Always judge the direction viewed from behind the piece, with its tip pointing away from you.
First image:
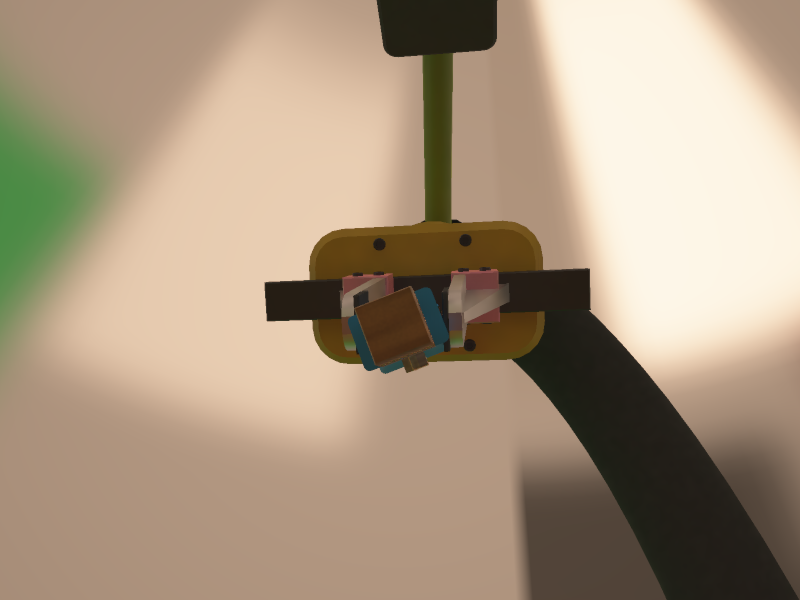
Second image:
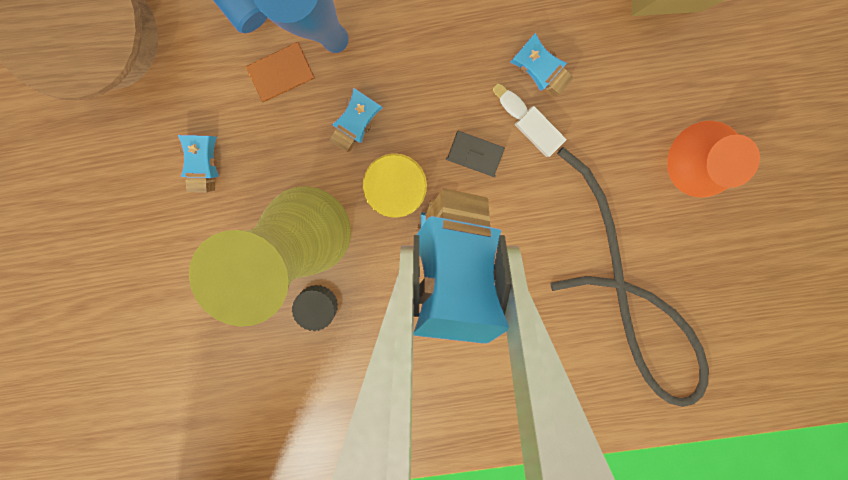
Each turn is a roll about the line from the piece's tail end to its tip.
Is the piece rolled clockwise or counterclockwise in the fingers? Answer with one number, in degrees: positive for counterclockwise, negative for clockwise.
-20
